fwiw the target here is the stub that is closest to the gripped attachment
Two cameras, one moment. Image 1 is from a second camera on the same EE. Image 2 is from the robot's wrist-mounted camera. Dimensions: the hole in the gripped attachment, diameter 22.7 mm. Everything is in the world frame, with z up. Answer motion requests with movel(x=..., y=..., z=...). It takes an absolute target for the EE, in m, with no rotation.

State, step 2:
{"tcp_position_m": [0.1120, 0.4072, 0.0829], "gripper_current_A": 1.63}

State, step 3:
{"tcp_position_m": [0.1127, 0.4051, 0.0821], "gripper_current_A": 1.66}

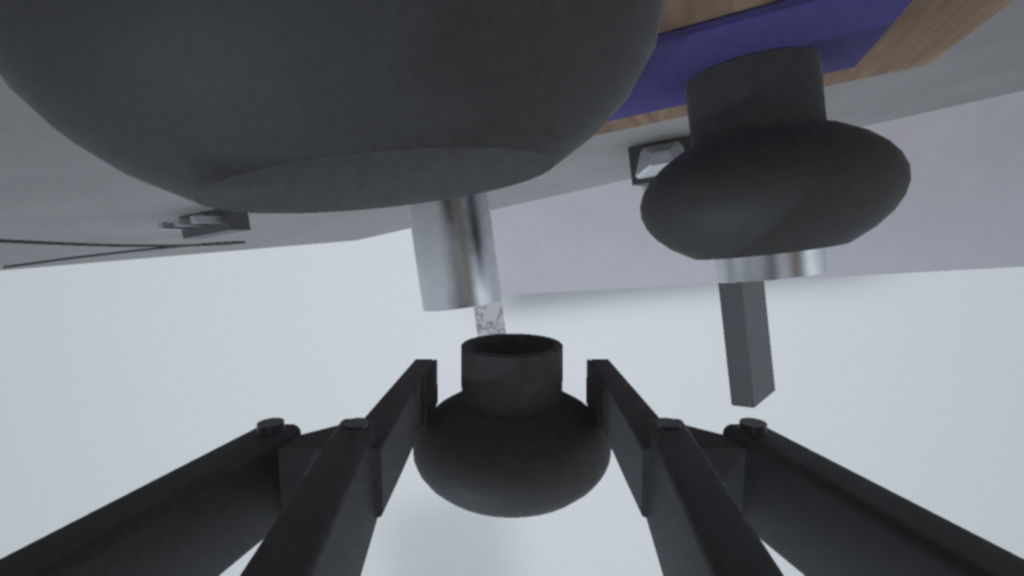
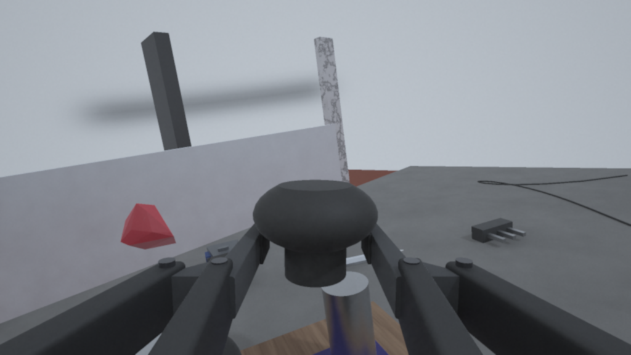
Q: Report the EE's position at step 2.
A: [0.1120, 0.4072, 0.0829]
